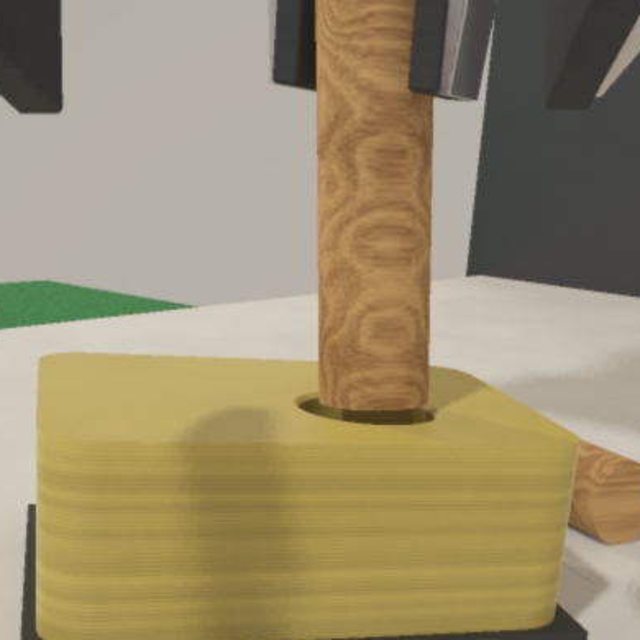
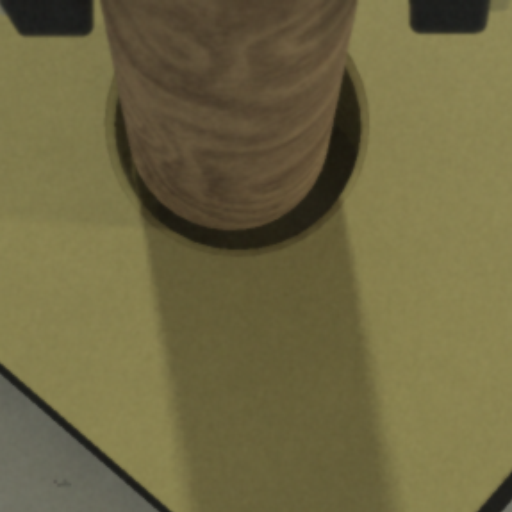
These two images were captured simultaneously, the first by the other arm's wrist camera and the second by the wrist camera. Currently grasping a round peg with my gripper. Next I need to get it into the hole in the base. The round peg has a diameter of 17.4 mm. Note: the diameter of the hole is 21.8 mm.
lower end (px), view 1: (373, 401)
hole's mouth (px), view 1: (367, 407)
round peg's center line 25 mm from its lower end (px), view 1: (374, 240)
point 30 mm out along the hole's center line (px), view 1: (384, 214)
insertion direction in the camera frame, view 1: [-0.09, 0.96, 0.27]
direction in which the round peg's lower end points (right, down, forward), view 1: [-0.01, 0.97, 0.23]
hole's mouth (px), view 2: (237, 124)
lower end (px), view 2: (228, 129)
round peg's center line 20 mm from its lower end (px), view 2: (228, 57)
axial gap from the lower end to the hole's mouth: 1.0 mm
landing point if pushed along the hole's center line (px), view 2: (229, 133)
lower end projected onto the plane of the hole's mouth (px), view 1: (373, 407)
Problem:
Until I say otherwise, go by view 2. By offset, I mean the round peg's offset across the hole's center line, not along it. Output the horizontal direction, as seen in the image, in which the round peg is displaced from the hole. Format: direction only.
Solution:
left
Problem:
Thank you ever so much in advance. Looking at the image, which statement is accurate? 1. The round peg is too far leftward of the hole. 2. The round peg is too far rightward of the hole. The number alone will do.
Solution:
1
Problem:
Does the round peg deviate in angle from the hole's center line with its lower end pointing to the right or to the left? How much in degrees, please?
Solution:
5° left
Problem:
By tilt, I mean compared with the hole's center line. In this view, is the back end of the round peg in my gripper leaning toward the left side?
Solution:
No
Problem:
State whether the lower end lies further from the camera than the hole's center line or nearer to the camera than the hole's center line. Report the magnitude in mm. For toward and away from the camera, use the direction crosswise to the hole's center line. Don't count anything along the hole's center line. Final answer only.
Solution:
0.5 mm nearer
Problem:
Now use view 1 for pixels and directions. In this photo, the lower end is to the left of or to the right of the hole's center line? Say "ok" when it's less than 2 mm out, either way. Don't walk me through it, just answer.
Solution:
ok
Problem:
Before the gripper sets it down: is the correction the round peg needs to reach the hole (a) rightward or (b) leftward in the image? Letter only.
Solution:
b
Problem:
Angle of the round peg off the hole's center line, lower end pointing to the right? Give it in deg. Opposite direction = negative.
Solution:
5
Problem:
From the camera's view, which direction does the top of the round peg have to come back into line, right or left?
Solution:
Right
